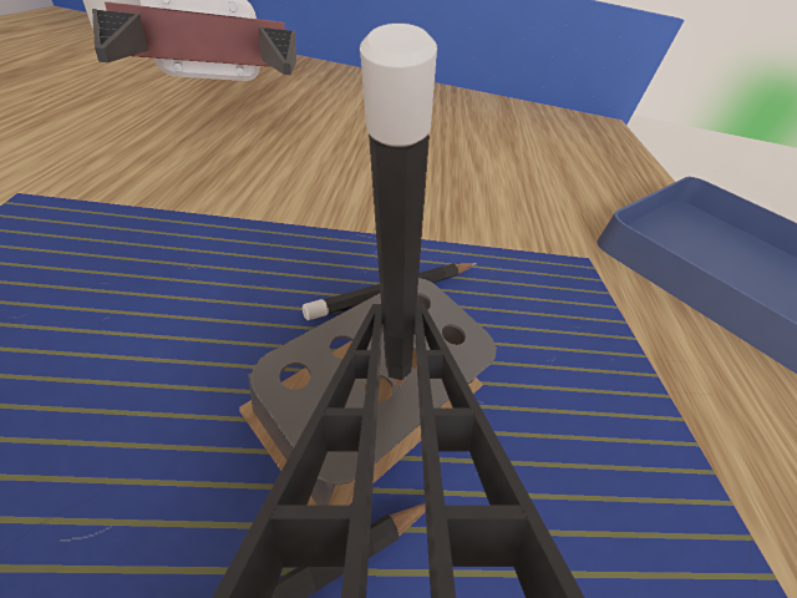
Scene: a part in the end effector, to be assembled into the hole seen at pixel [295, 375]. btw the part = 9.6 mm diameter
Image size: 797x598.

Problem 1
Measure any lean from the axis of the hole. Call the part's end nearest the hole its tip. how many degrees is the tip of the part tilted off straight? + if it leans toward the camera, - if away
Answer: -11°
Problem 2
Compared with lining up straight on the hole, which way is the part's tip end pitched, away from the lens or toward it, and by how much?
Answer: Away from the lens, 11°
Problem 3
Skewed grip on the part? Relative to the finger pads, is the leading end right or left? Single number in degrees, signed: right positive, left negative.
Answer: 0
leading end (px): [398, 386]
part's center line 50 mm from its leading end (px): [398, 328]
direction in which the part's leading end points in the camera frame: [0.00, 0.53, 0.85]
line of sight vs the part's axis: 19 deg
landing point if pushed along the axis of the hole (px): [397, 388]
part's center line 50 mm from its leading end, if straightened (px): [434, 309]
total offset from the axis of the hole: 40.5 mm
